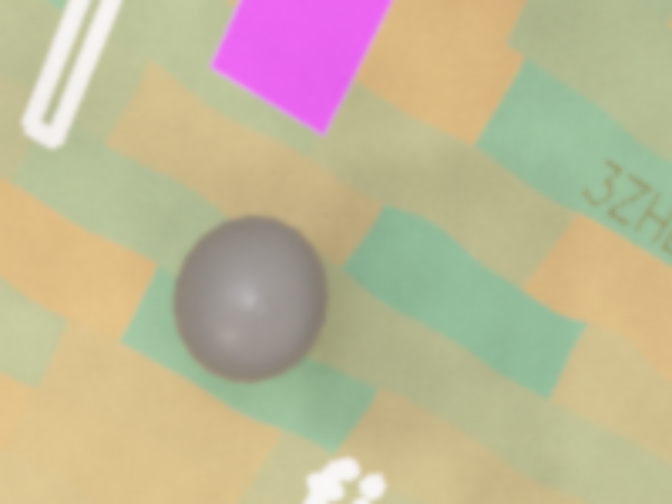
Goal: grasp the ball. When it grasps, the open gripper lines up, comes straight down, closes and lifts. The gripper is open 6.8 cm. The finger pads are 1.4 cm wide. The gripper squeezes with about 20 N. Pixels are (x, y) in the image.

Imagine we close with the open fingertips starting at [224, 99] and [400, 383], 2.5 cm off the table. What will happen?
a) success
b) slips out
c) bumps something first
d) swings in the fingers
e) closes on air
b
